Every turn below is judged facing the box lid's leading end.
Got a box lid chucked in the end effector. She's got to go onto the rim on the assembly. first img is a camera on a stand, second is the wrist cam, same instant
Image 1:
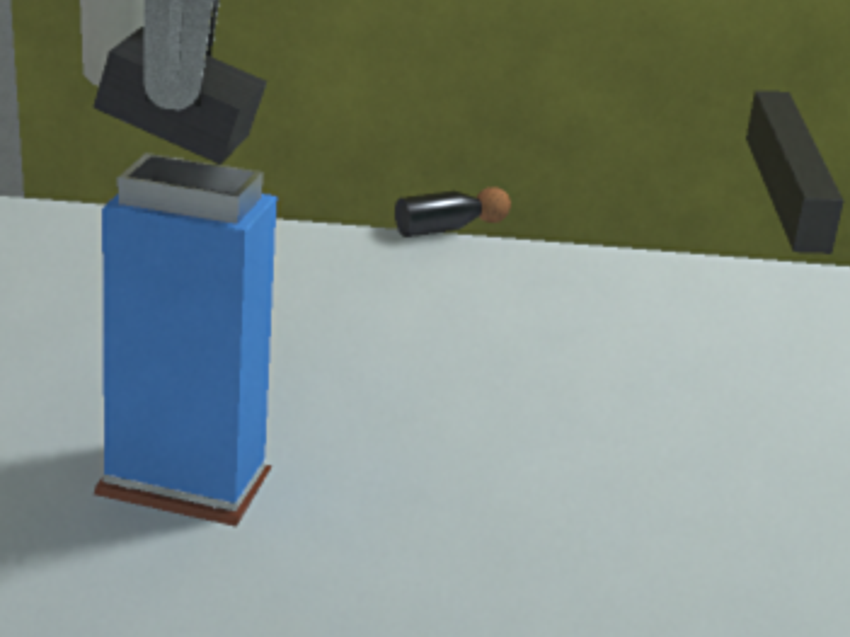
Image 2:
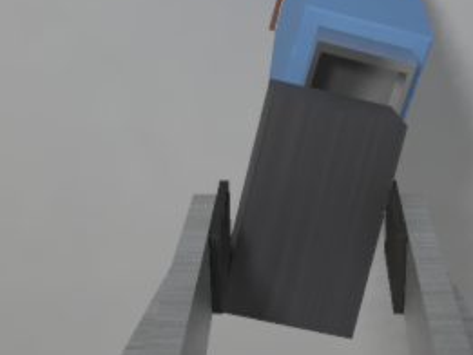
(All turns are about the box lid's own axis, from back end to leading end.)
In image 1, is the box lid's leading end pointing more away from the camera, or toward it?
Away
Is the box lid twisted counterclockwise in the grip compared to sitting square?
Yes
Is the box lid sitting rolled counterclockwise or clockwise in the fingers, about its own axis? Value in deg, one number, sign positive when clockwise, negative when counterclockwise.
-14
